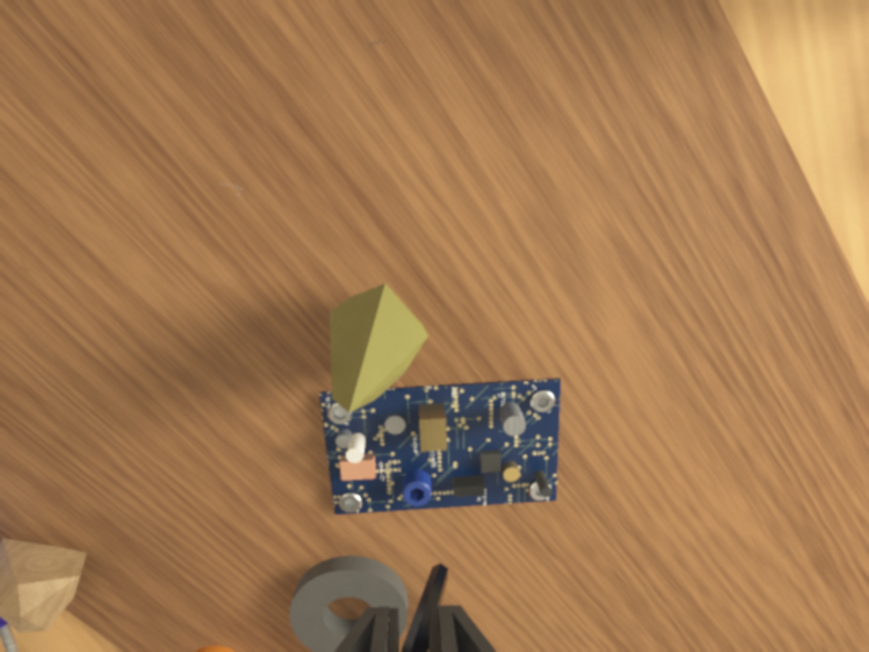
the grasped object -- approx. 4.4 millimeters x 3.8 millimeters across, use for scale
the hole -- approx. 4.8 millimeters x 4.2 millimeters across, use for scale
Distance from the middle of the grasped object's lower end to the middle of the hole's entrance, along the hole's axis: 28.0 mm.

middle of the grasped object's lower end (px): [440, 572]
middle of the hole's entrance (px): [416, 494]
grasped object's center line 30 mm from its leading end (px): [420, 635]
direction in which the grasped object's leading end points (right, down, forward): [0.13, 0.11, 0.99]
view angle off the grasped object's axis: 20°
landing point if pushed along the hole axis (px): [435, 495]
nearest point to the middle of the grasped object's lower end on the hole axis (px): [418, 571]
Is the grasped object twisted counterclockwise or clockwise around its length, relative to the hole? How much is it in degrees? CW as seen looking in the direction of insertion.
clockwise, 3°
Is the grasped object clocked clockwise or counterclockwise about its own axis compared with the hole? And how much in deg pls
clockwise, 3°
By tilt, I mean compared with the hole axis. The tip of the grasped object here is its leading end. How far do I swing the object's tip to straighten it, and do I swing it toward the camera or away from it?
25°, toward the camera
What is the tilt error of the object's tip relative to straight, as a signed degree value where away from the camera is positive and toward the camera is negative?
+25°
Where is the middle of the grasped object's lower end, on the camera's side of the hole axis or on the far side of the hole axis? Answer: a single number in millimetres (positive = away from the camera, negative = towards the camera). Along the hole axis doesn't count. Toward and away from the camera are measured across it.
1
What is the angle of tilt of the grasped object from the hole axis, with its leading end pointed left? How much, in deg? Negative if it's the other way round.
-9
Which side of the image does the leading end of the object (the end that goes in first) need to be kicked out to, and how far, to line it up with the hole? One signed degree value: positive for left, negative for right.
9°
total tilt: 27°
